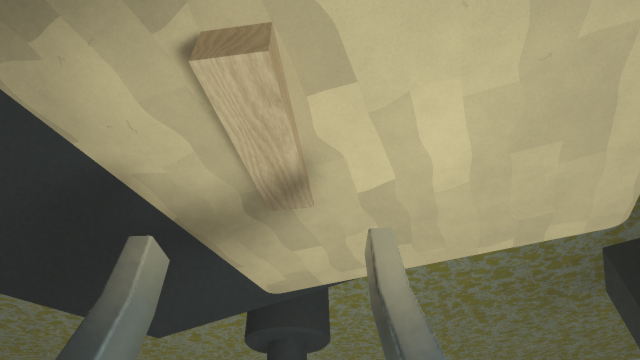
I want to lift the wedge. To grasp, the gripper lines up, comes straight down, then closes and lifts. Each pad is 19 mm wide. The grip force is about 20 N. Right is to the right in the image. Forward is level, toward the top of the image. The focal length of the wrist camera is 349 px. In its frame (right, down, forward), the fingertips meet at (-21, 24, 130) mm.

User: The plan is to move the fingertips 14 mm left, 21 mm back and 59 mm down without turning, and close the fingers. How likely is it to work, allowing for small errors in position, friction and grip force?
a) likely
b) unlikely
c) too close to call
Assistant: a
